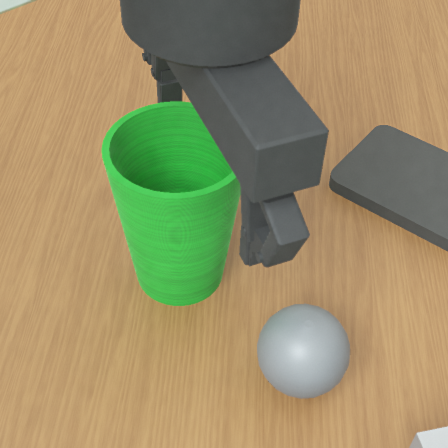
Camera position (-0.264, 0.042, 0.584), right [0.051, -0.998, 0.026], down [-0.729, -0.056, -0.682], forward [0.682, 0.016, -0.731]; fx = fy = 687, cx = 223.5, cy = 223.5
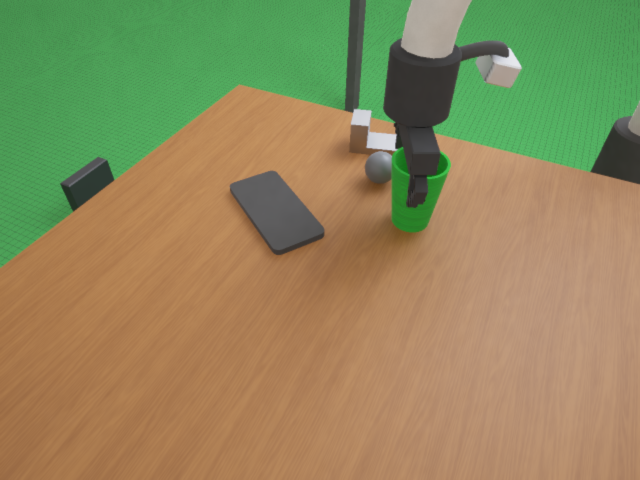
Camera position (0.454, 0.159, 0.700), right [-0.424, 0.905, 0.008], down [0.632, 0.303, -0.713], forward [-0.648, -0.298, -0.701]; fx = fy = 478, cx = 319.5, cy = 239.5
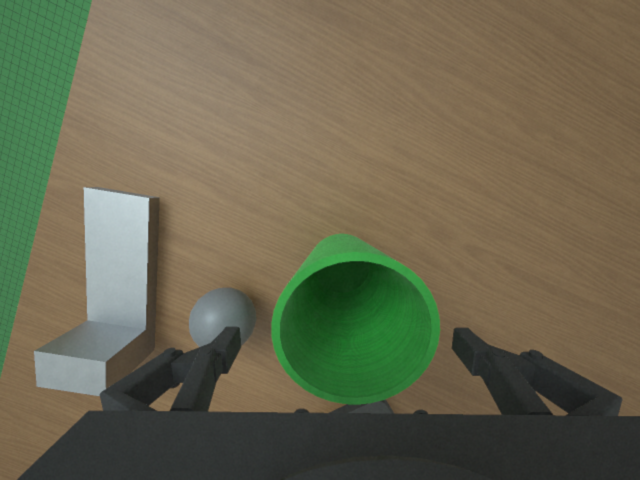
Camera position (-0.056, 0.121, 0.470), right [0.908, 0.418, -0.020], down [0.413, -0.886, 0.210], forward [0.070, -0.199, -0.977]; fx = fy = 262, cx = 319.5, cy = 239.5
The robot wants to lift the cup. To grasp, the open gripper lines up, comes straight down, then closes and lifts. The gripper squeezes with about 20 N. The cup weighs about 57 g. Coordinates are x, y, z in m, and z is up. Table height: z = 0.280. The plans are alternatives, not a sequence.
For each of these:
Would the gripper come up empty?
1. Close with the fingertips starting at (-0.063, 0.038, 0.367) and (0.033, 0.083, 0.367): No.
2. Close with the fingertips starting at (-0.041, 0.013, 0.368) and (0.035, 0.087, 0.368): Yes.
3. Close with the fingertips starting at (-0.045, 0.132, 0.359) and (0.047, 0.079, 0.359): Yes.
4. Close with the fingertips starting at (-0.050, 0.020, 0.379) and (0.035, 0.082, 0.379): Yes.
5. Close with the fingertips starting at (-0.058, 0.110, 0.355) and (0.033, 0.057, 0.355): No.
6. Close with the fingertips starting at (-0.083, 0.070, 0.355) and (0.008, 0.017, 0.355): Yes.
